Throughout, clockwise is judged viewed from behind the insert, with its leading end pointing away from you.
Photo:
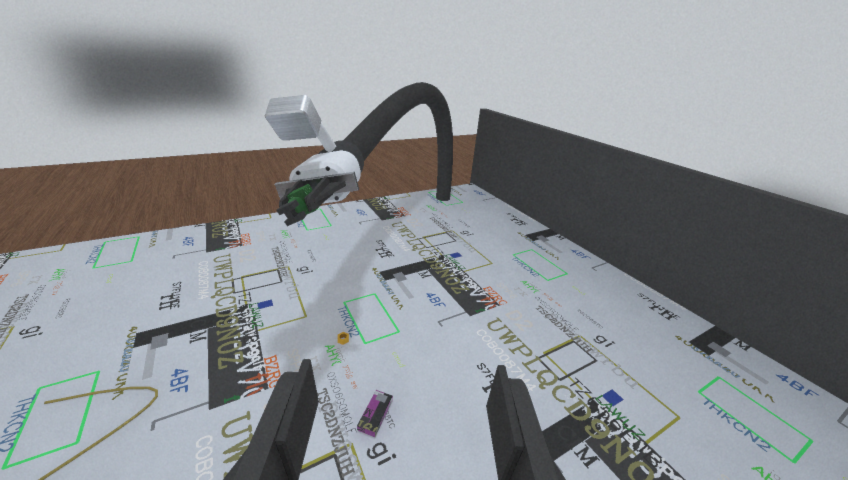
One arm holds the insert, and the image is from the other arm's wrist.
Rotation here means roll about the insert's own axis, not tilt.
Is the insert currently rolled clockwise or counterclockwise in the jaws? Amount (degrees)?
clockwise, 15 degrees
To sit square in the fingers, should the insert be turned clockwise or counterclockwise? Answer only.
counterclockwise
